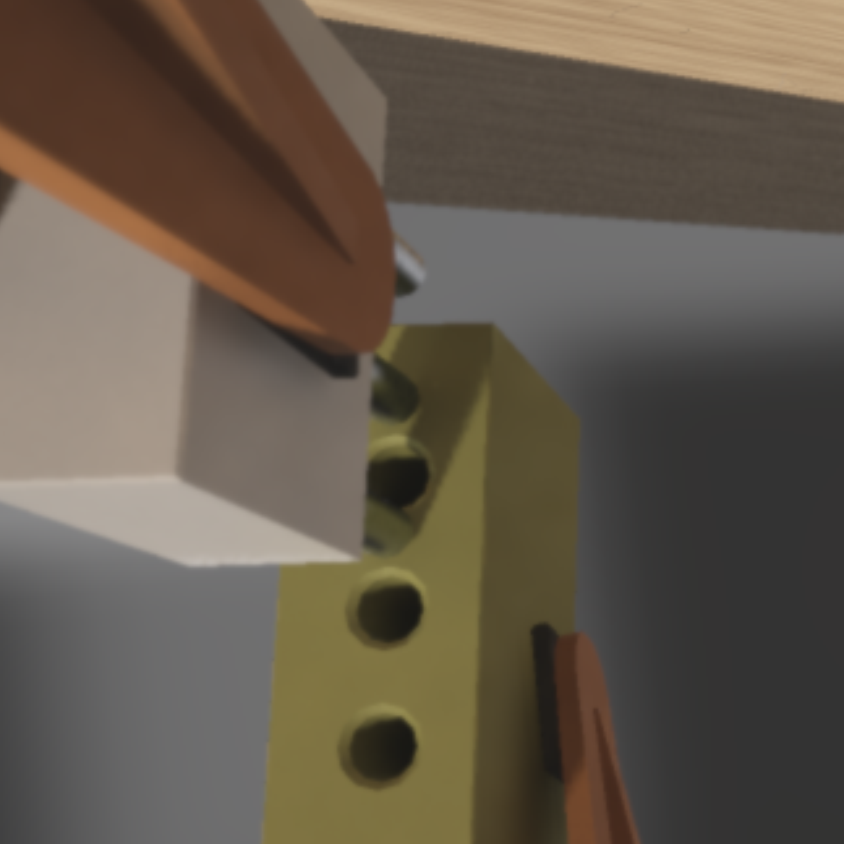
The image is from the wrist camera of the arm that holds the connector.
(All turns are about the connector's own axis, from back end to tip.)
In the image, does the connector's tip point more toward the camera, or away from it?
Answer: away
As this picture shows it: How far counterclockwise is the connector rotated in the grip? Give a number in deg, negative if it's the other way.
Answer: 0
